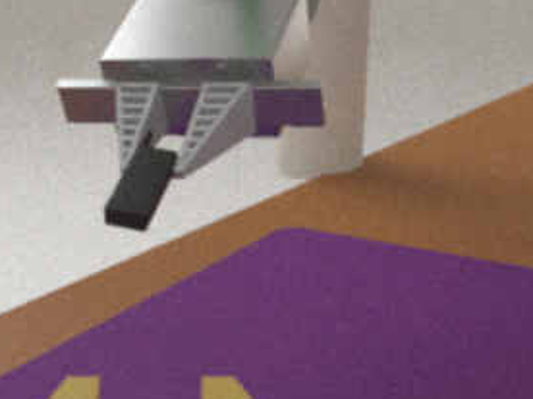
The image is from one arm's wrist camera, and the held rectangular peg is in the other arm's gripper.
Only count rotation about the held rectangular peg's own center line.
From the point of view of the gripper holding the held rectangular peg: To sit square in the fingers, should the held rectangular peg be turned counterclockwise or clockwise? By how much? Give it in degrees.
Clockwise, 10°

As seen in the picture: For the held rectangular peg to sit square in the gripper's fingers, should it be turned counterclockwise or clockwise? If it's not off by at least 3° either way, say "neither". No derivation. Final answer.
Counterclockwise
